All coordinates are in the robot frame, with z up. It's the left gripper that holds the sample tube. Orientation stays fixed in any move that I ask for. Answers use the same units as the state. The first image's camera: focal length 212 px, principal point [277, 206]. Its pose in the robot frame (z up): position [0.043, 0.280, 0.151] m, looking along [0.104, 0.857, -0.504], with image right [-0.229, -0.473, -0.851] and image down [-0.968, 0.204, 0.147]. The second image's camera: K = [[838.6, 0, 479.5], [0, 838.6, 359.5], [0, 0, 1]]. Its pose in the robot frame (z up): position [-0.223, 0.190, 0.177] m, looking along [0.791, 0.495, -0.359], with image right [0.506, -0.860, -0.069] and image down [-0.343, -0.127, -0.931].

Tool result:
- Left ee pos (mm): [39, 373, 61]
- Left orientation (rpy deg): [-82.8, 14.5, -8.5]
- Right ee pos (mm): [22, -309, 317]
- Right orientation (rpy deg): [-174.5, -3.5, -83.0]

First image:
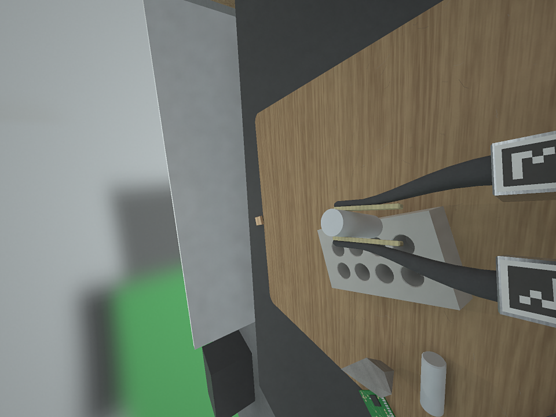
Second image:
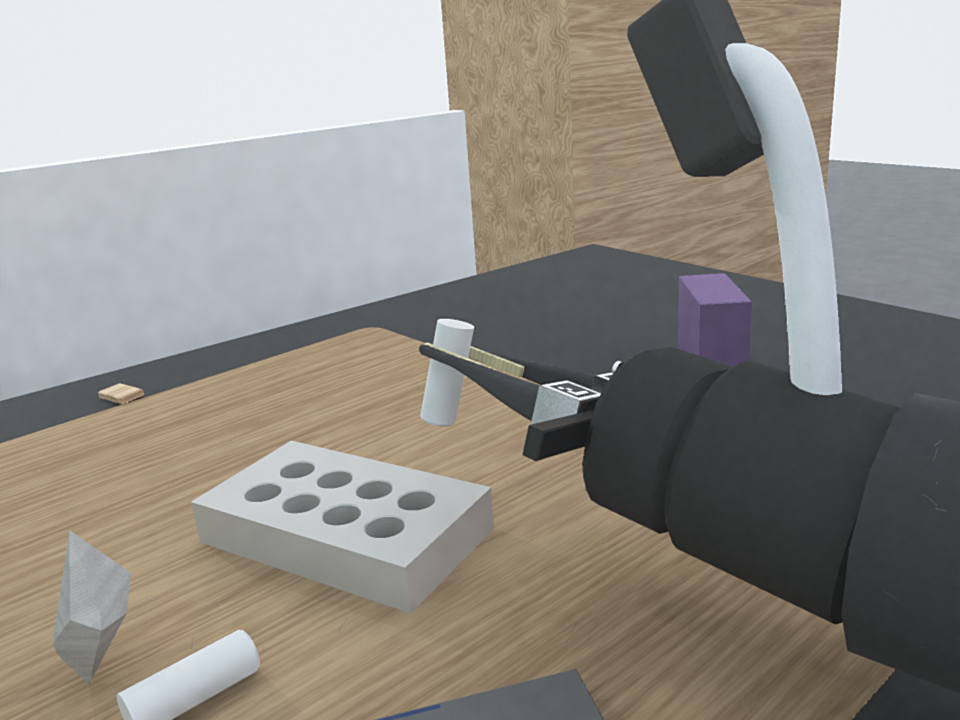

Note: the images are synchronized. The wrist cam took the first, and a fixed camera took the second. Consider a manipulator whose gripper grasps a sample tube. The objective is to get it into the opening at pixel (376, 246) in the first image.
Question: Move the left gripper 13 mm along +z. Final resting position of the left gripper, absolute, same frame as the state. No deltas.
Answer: [39, 373, 74]
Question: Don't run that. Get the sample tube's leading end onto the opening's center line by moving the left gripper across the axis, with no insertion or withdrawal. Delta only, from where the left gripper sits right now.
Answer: [-19, 22, 0]
